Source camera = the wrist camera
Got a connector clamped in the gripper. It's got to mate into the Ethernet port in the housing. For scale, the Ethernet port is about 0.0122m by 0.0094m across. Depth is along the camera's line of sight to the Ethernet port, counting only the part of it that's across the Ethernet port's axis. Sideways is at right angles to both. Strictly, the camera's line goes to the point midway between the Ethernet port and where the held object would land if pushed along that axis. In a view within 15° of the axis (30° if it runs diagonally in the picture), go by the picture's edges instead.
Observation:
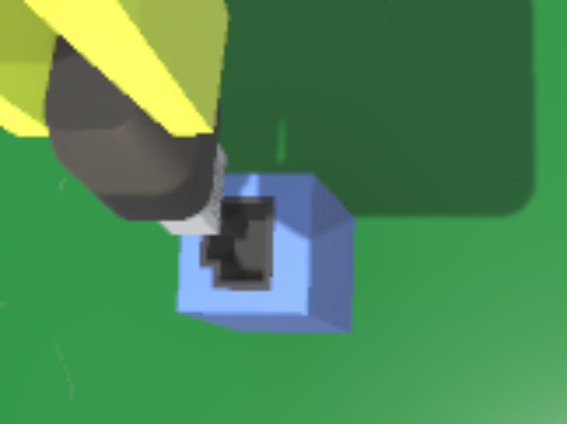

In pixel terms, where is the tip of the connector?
(199, 195)
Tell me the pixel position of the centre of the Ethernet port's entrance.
(243, 242)
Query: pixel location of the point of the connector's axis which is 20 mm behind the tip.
(152, 139)
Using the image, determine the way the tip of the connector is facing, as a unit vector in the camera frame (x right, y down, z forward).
[0.00, 0.33, 0.95]
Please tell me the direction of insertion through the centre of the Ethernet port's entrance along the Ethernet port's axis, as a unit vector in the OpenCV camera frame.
[-0.01, 0.18, 0.98]
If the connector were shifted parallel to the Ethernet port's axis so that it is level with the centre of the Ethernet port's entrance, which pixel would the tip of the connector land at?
(236, 219)
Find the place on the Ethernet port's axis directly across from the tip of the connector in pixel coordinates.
(206, 221)
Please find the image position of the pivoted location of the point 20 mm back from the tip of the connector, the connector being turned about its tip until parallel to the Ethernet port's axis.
(151, 163)
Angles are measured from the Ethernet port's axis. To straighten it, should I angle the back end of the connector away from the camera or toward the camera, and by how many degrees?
Toward the camera, 5 degrees
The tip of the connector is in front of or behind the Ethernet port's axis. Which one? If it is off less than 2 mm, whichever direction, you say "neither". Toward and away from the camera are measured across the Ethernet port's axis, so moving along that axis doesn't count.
behind
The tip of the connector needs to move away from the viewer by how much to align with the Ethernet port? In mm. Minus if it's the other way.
-2.8
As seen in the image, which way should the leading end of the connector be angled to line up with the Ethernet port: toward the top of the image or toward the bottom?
top
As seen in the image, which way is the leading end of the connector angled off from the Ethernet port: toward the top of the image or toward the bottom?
bottom
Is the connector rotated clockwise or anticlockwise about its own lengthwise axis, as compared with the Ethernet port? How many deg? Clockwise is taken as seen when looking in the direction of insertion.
0°
